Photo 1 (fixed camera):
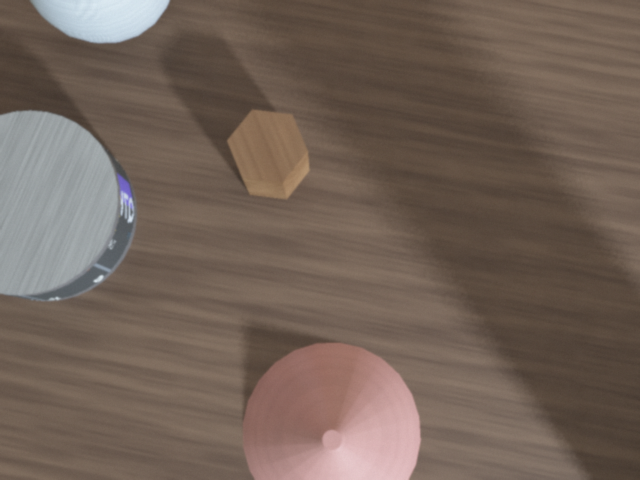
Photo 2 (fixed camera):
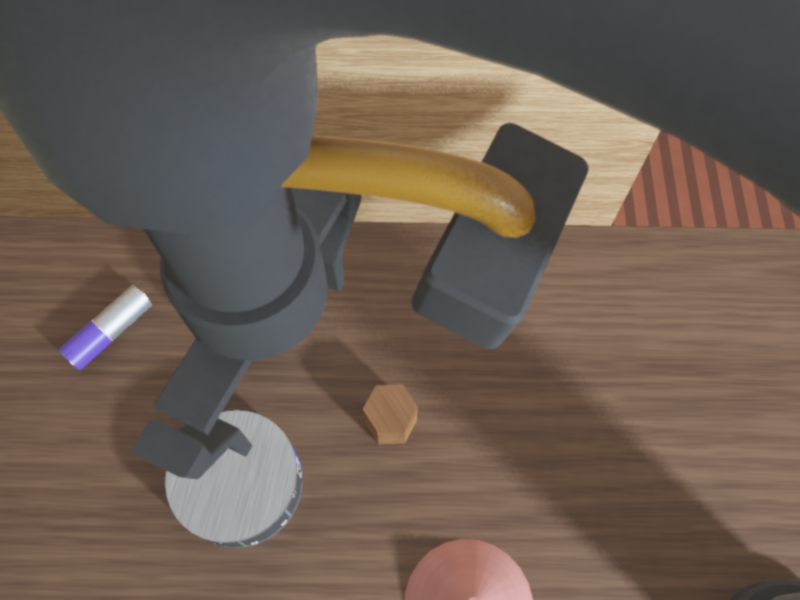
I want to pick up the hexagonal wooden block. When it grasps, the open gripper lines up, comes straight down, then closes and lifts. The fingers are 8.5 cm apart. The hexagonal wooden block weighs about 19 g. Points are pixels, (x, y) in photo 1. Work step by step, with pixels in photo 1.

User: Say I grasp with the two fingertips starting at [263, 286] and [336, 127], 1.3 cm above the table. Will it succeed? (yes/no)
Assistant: Way in: clear.
The fingers overlap it by 2.3 cm from their tips.
They only catch its edge, so the first finger pushes it aside.
Answer: no
